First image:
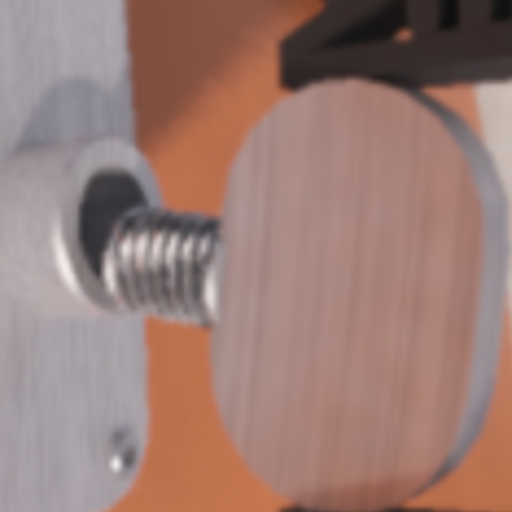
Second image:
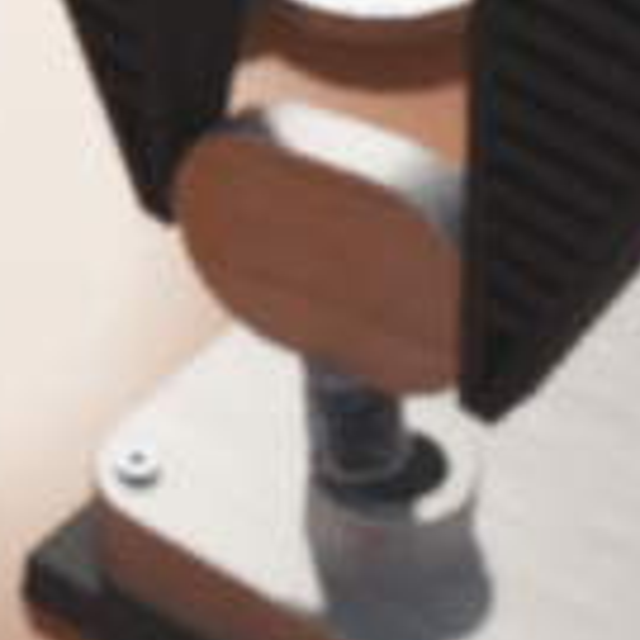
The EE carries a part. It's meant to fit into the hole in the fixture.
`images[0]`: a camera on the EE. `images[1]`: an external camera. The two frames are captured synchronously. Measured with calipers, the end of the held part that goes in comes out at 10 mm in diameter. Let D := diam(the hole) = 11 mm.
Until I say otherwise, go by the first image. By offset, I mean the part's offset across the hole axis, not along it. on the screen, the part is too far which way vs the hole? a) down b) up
a
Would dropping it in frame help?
No
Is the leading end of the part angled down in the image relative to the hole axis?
No
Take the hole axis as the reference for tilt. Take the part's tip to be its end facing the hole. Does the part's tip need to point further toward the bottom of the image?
Yes
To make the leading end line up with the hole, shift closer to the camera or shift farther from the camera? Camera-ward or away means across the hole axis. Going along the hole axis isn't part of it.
Closer
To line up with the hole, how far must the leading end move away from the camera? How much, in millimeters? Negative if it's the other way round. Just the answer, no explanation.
-2
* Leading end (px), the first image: [135, 258]
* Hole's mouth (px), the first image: [115, 225]
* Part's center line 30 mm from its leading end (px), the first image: [431, 312]
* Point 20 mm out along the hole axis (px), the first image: [304, 216]
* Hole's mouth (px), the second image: [393, 463]
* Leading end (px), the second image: [358, 450]
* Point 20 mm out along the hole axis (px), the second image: [410, 304]
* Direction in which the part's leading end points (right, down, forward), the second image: [0.11, 0.80, 0.59]
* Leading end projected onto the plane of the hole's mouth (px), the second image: [357, 457]
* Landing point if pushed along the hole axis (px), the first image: [127, 258]
